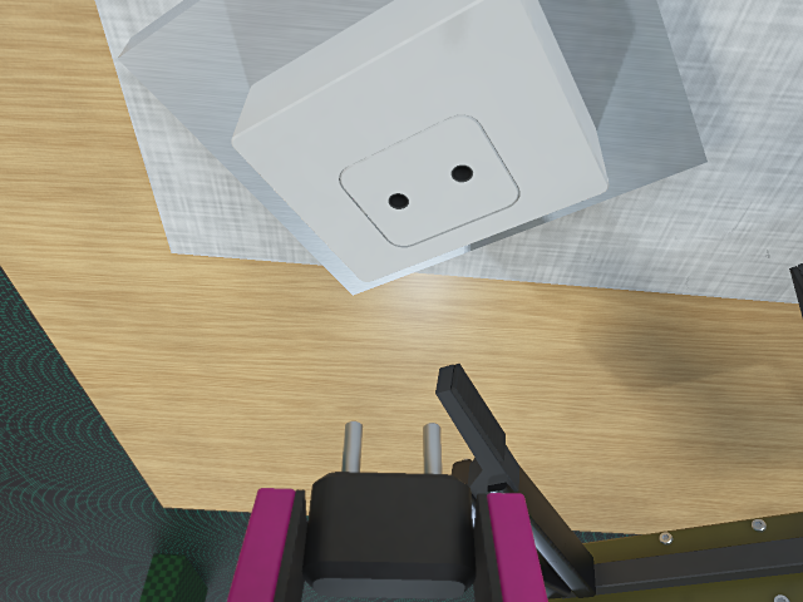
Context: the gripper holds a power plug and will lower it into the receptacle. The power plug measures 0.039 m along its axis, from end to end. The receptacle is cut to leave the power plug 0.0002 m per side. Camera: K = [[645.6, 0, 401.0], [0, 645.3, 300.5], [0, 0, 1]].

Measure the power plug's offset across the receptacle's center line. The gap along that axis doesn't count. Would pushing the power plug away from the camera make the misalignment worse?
Yes

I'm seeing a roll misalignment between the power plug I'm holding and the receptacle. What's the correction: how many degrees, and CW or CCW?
33° CCW

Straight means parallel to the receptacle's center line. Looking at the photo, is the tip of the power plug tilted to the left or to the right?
To the left.

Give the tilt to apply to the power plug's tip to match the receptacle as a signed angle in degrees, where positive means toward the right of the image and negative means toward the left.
+2°

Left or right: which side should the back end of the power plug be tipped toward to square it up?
Left

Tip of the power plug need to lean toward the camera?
Yes

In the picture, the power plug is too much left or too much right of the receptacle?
Too much left

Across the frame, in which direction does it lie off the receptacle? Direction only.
left

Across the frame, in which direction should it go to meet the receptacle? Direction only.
right
